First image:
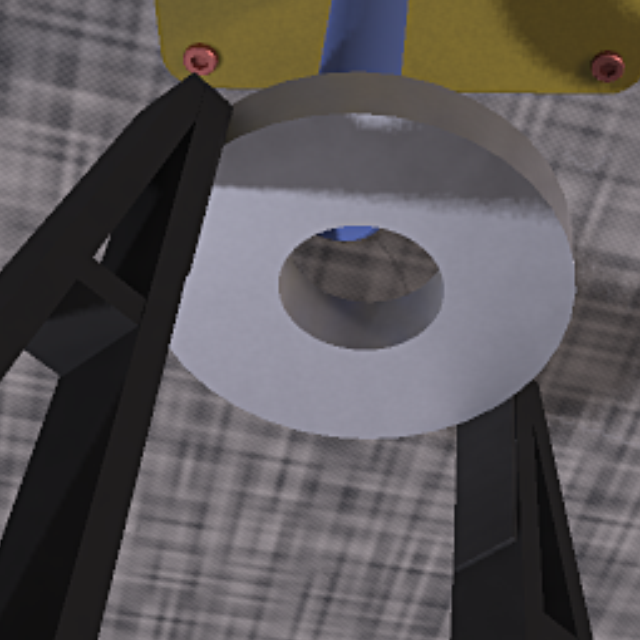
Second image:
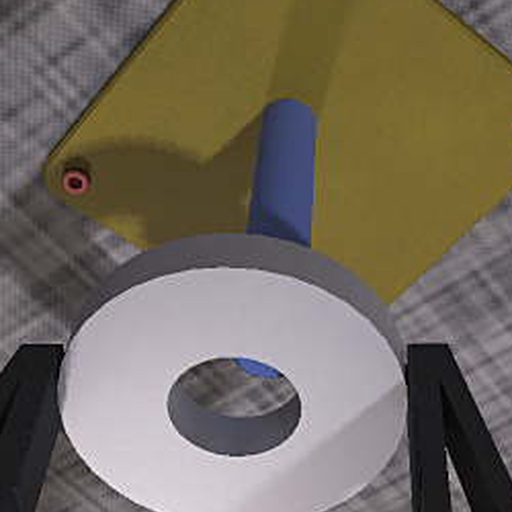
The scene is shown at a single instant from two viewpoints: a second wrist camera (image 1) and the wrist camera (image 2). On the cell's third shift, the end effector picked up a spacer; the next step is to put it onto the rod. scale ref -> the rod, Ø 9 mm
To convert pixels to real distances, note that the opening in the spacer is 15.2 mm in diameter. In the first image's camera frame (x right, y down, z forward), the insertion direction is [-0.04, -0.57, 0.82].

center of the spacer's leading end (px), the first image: (366, 242)
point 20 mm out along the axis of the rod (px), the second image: (257, 476)
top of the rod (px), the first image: (341, 211)
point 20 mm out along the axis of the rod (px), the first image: (321, 358)
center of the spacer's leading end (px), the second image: (239, 369)
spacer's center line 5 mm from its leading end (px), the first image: (363, 277)
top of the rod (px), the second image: (268, 354)
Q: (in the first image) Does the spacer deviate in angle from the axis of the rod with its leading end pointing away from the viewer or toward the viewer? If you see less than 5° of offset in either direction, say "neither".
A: neither
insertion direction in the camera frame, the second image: [-0.04, -0.57, 0.82]
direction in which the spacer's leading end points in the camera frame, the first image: [-0.04, -0.57, 0.82]
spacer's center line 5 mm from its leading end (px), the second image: (235, 397)
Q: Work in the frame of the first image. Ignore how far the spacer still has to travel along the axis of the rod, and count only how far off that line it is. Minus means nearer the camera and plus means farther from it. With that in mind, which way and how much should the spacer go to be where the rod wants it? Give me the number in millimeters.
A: -1.8 mm
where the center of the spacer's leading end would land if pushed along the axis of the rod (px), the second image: (240, 358)
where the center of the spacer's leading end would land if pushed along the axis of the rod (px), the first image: (368, 229)
